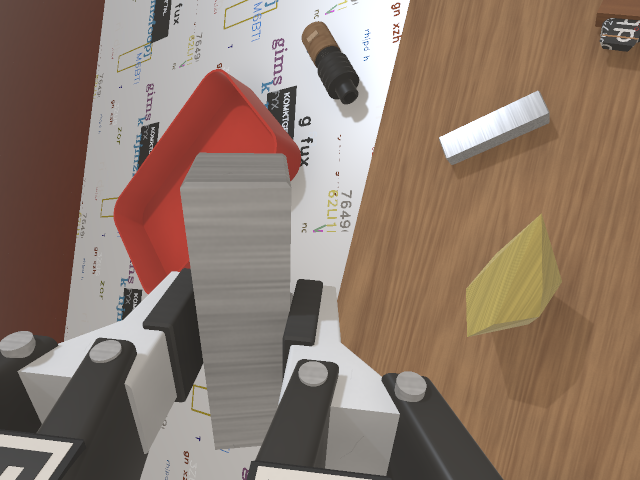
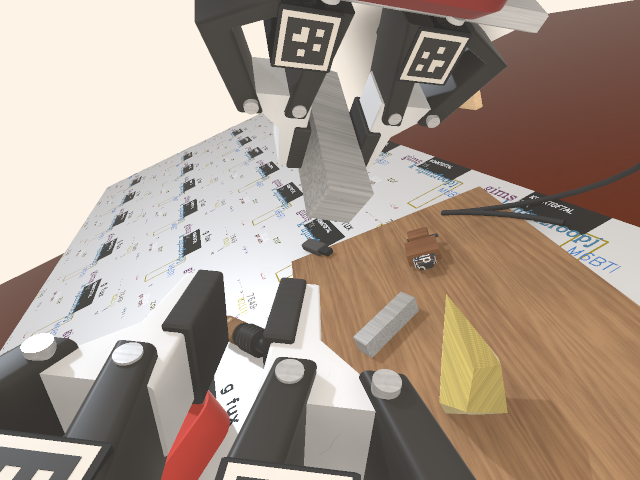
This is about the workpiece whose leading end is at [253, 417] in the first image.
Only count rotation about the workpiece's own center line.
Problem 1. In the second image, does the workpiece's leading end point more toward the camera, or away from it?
toward

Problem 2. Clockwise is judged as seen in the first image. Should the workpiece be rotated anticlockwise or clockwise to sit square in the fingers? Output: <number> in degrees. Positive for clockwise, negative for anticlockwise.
+13

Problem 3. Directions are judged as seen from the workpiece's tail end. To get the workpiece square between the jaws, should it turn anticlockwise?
no
